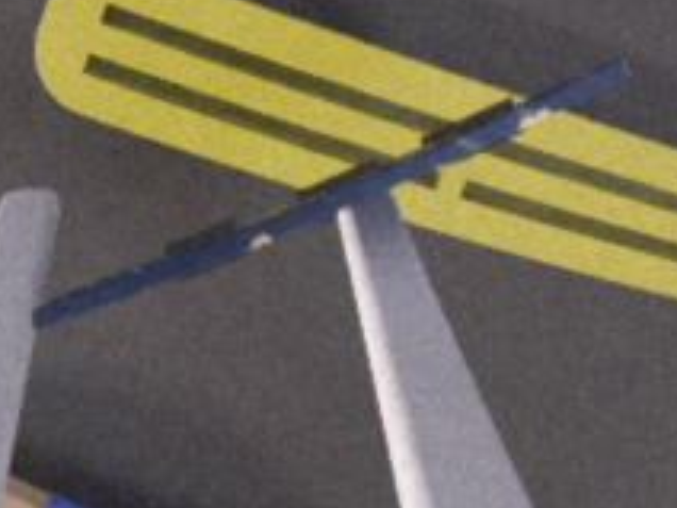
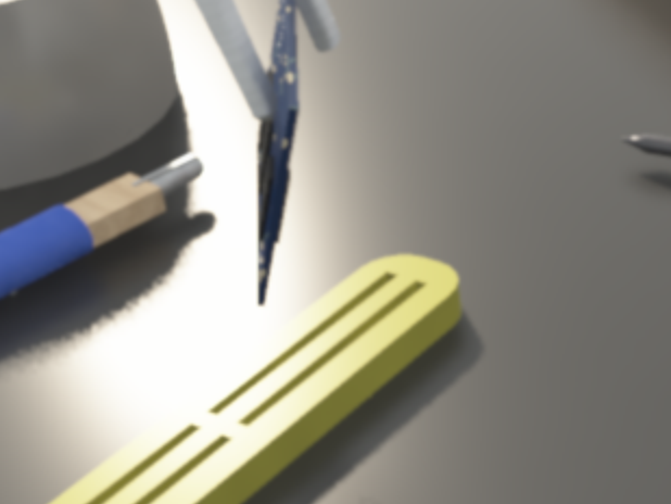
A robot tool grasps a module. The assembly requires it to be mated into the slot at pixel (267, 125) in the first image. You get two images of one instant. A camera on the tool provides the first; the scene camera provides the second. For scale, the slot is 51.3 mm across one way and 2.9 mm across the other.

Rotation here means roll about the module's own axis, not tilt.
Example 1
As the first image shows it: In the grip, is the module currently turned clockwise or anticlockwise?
anticlockwise
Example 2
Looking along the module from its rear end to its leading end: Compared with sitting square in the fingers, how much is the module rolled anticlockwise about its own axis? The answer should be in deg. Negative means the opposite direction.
22
